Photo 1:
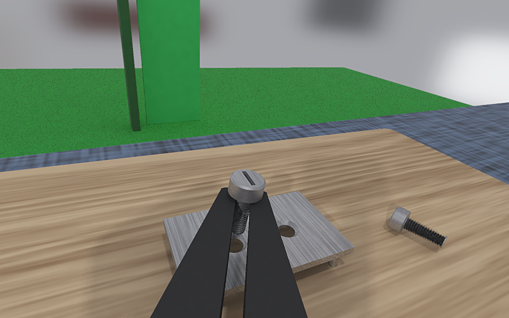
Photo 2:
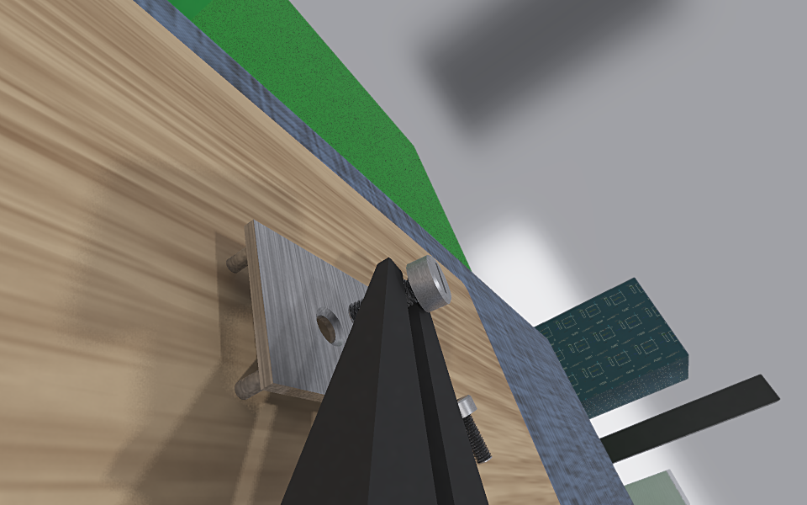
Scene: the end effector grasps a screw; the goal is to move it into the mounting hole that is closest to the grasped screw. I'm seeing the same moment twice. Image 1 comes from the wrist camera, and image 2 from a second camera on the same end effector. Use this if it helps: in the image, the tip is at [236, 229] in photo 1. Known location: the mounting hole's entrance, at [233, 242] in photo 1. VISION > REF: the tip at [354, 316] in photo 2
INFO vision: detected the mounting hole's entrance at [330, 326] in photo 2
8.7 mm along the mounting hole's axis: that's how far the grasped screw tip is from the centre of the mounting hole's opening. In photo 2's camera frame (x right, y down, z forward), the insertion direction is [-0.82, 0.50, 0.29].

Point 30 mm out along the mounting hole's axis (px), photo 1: [238, 190]
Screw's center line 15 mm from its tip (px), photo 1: [242, 204]
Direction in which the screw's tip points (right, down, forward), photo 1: [-0.20, 0.87, 0.45]
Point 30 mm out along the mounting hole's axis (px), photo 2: [411, 279]
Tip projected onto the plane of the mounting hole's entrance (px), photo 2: [331, 329]
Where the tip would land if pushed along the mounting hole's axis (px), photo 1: [235, 243]

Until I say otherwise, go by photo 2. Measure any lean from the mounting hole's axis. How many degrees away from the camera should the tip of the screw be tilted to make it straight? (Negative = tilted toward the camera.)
3°

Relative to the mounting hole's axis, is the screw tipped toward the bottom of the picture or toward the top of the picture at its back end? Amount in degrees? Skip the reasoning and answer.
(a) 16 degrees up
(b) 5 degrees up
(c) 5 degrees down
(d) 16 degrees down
c

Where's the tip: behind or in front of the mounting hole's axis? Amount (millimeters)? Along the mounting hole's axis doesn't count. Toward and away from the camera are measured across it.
0.2 mm in front

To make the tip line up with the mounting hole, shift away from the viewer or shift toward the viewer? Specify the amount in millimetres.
0.2 mm away
